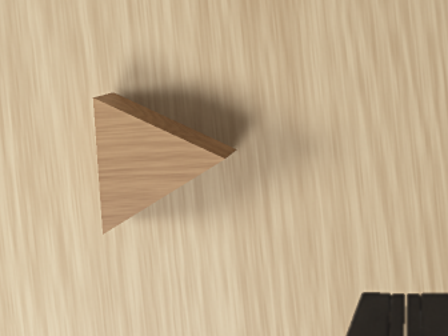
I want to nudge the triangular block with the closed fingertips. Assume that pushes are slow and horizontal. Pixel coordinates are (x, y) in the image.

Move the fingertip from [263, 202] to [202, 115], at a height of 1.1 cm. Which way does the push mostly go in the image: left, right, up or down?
up

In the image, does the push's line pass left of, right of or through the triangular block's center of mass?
Right of it

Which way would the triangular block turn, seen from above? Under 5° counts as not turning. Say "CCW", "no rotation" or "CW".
CCW
